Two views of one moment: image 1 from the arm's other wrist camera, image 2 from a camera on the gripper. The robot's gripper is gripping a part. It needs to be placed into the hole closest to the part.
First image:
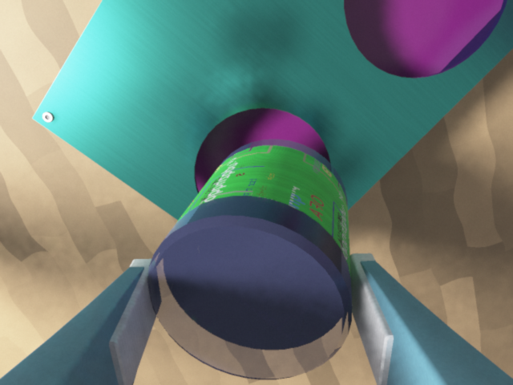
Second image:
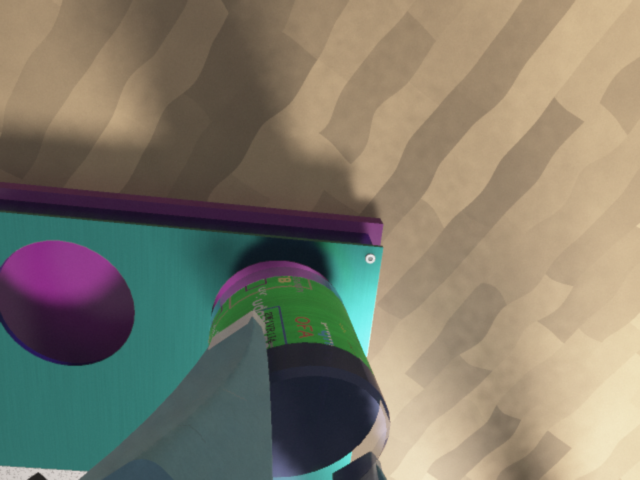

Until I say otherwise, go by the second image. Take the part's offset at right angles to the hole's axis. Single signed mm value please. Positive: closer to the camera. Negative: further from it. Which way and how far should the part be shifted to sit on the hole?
-8.7
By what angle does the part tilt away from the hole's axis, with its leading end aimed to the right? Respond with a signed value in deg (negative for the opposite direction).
-10
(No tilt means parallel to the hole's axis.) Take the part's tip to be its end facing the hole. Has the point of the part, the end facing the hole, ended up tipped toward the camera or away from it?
Toward the camera
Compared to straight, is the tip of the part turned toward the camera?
Yes
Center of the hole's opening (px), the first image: (262, 177)
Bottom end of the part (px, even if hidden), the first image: (277, 203)
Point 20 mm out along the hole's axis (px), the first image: (262, 193)
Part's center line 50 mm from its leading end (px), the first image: (254, 275)
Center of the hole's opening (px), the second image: (278, 323)
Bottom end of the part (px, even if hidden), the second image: (279, 324)
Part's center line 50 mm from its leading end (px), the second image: (294, 408)
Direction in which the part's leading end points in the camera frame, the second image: [-0.18, -0.41, 0.89]
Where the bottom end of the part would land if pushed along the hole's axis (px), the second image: (281, 307)
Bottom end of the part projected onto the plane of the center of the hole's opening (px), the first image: (276, 188)
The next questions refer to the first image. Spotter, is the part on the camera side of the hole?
No
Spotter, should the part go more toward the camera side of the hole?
Yes
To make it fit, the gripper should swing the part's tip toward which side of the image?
Left
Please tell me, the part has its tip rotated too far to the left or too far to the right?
Too far to the right.
